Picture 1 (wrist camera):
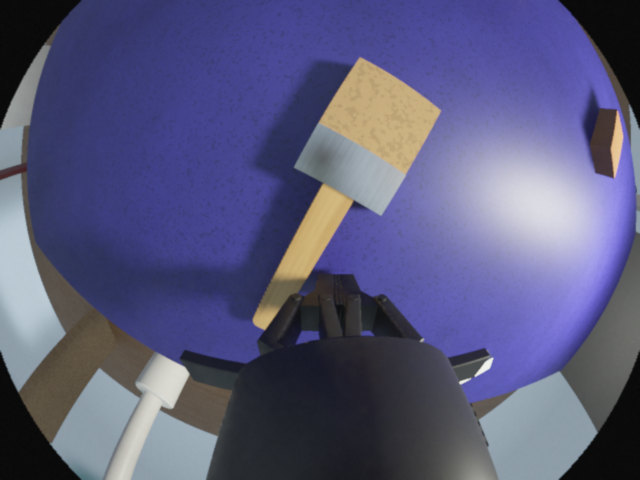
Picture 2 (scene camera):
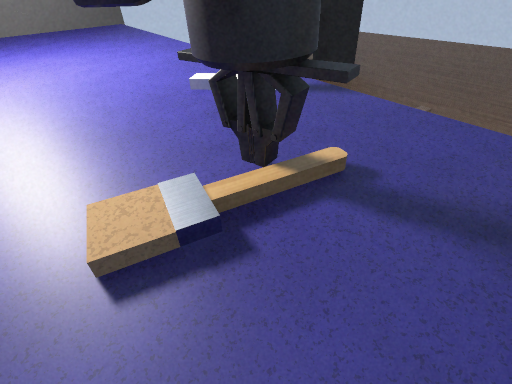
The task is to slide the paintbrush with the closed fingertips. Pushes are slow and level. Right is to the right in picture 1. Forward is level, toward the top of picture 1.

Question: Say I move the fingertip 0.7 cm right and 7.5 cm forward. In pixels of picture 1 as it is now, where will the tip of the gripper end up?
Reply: [351, 163]

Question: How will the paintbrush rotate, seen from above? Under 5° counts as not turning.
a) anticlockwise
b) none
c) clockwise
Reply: b

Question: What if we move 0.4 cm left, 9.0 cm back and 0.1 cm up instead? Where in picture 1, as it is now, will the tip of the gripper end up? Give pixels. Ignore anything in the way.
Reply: [326, 366]

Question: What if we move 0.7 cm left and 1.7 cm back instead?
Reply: [325, 306]

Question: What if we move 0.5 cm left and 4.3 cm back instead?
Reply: [326, 331]

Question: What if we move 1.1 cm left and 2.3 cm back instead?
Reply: [317, 312]
